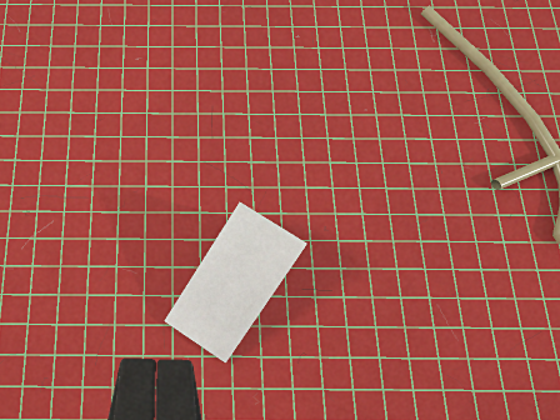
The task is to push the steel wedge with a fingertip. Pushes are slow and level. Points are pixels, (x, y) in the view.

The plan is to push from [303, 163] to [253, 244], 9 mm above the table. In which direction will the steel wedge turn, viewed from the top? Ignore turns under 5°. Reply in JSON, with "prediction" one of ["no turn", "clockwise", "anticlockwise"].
{"prediction": "no turn"}
